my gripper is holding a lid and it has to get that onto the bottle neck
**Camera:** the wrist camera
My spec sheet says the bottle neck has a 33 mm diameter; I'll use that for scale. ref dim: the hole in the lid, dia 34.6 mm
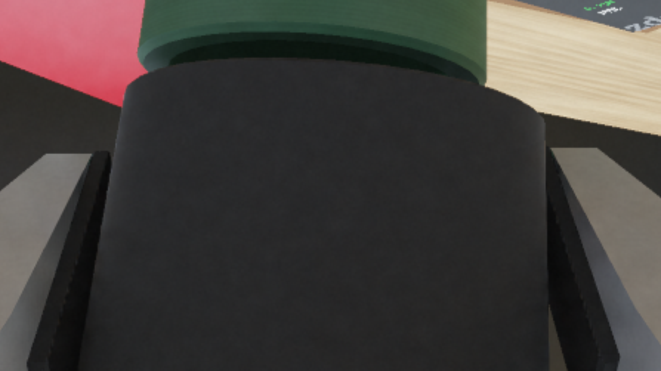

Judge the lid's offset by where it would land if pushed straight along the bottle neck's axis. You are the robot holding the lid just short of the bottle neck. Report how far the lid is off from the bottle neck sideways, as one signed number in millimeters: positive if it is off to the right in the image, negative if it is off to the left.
+2.3 mm

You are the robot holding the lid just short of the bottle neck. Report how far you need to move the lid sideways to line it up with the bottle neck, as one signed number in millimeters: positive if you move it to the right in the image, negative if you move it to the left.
-2.3 mm

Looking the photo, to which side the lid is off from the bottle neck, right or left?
Right
